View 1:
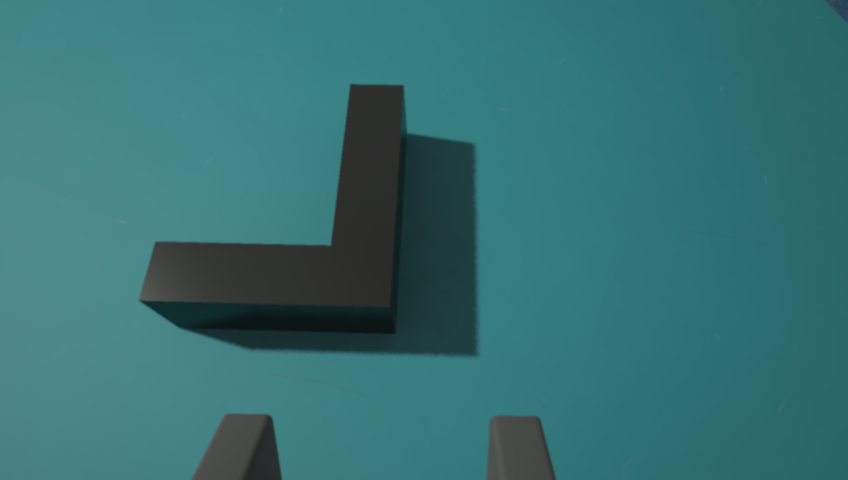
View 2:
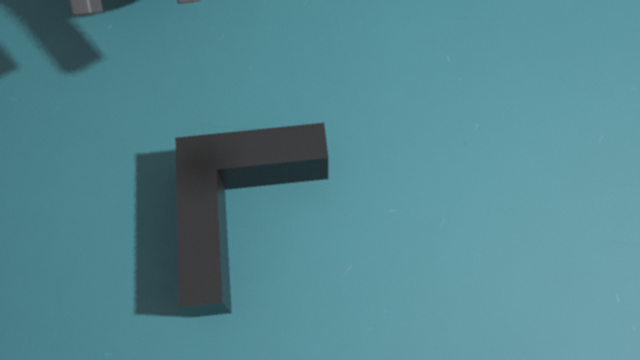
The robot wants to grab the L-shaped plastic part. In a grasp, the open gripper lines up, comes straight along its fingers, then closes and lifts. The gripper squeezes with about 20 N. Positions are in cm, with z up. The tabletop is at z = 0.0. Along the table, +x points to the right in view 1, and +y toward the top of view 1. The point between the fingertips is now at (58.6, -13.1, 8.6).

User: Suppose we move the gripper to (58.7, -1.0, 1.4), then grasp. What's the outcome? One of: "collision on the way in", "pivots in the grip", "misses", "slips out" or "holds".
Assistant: collision on the way in

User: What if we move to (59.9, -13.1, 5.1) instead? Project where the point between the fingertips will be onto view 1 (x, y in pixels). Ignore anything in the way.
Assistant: (442, 464)

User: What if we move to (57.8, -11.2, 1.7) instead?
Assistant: (377, 410)

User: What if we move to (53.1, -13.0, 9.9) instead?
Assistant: (84, 444)

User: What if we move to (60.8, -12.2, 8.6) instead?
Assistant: (486, 409)
